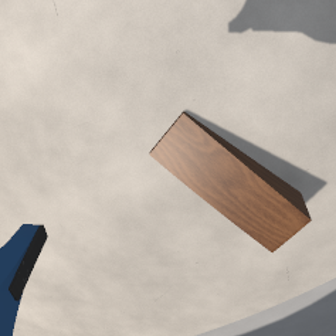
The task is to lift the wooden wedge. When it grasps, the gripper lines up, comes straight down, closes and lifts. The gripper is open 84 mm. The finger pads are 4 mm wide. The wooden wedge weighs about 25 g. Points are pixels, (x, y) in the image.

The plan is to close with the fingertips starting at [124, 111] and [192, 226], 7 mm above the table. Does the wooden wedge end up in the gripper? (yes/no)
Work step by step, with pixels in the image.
Way in: clear.
Between the pads: nothing. They close 2 mm short of it.
Answer: no
